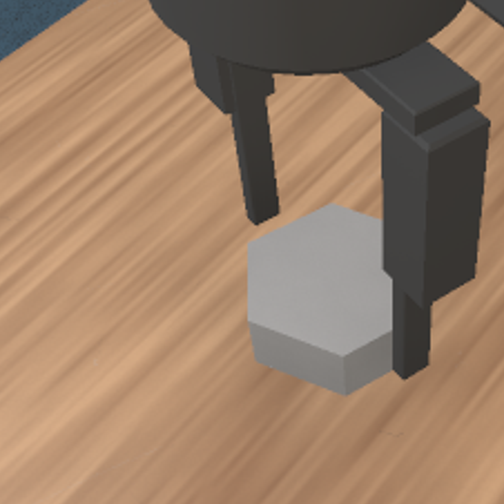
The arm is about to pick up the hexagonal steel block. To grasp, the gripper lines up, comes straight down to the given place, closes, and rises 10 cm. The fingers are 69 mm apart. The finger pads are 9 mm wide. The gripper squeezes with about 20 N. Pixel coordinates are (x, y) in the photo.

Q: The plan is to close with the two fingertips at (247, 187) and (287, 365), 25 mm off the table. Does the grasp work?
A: No.
